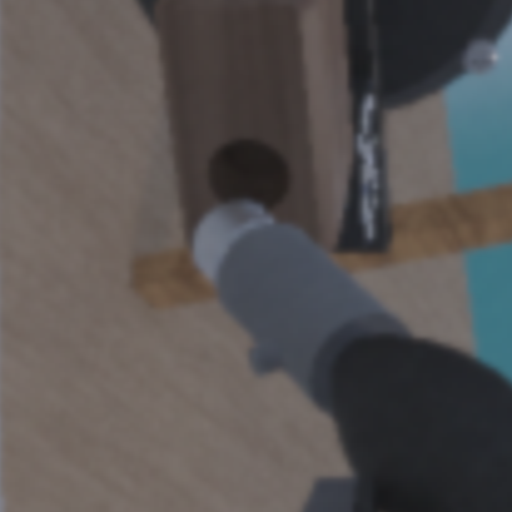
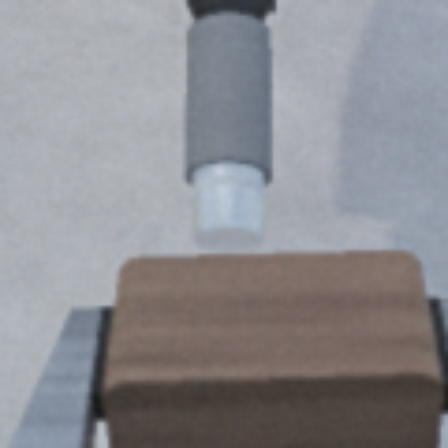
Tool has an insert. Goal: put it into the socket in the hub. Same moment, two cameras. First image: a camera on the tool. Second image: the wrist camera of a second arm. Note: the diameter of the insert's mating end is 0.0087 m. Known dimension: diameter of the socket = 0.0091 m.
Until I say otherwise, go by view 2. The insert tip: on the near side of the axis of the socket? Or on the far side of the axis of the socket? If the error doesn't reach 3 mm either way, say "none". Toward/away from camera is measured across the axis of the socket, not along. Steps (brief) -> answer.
View 2: tip at [227, 240], socket at [226, 308]
View 1: tip at [230, 239], socket at [248, 176]
Let g be the gap along the axis, d the offset away from view 2's camera, and s the offset to the right in view 2
s ≈ 0.1 mm
In view 2 it looks 8.2 mm out along the axis: 0.63 g - 0.78 d = 8.2
In view 1 it looks 6.5 mm out along the axis: 0.51 g + 0.33 d - 0.8 s = 6.5
Solving: g = 12.9 mm, d = -0.1 mm
So: none
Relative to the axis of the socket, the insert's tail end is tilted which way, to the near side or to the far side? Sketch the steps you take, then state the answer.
Tip at [227, 240]
30 mm back along its center line: [229, 20]
If it were straight, that would be at [230, 111]
The difference has a component of 108.7 px to the near side
At about 6.59 px/mm, that's 108.7 / 6.59 = 16.5 mm
Its tail end leans asin(16.5 / 30) = 33° that way, so its tip points to the far side
So: near side
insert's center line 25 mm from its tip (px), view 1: [347, 352]
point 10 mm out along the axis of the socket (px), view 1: [235, 224]
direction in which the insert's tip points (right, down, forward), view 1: [-0.56, -0.44, 0.70]
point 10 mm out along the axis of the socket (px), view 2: [227, 255]
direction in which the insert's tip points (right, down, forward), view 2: [0.01, 0.92, -0.39]
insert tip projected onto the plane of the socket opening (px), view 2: [226, 308]
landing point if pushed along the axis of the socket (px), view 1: [248, 176]
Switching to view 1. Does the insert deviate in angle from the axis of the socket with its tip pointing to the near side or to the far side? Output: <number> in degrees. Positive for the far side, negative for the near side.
13
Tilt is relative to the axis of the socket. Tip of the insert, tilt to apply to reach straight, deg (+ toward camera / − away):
13°
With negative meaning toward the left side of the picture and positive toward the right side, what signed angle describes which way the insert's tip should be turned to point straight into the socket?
+31°
